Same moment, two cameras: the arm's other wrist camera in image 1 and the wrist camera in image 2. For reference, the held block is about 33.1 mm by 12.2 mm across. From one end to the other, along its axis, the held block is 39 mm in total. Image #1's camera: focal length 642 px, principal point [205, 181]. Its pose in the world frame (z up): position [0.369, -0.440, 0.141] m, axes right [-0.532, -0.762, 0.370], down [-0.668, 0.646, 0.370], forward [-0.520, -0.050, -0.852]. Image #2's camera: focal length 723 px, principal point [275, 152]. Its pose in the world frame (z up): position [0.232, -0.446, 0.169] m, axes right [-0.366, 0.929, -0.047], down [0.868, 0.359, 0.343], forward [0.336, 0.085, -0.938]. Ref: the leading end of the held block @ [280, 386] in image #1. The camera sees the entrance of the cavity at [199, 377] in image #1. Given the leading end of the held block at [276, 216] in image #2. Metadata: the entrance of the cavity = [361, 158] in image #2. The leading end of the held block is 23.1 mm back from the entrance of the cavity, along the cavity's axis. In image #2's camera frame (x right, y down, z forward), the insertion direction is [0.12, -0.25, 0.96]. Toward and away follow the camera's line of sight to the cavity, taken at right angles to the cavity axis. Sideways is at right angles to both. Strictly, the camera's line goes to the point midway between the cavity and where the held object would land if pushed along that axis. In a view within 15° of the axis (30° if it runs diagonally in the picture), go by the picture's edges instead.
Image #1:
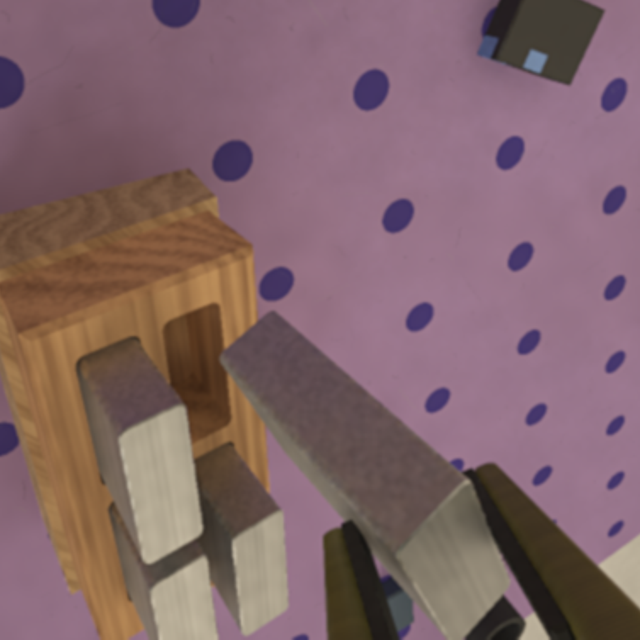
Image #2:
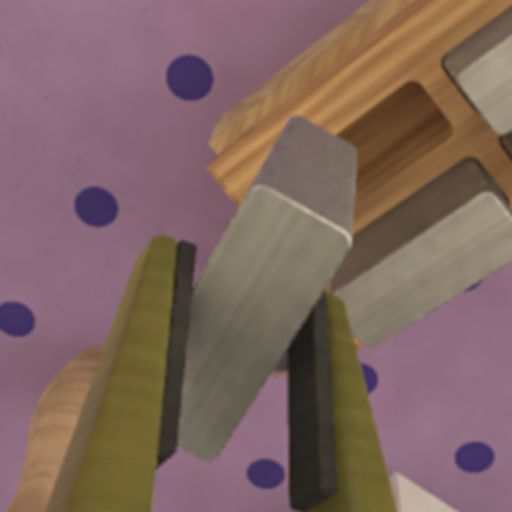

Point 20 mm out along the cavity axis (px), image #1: [250, 440]
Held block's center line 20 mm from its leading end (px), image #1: [358, 465]
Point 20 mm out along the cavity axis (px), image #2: [360, 190]
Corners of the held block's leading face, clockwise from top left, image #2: [293, 110], [361, 149], [260, 314], [197, 278]
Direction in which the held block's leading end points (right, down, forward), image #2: [0.13, -0.24, 0.96]
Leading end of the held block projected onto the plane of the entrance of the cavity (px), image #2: [291, 176]
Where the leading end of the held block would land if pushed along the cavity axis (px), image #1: [215, 318]
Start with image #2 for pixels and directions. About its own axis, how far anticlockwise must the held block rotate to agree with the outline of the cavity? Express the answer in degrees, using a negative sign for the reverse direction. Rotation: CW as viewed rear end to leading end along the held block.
-23
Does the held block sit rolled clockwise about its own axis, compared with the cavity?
No
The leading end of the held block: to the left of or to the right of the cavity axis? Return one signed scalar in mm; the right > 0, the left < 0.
-12.3
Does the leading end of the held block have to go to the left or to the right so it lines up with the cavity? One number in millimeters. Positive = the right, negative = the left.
12.3
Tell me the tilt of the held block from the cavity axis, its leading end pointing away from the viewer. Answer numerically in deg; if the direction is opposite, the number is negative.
1
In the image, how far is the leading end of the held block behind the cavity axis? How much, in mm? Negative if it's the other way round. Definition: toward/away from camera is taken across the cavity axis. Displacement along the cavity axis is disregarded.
6.4
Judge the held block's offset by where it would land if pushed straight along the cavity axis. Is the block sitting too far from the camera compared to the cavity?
Yes
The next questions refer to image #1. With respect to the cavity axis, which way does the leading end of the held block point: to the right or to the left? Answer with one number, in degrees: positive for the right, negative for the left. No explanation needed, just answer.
0
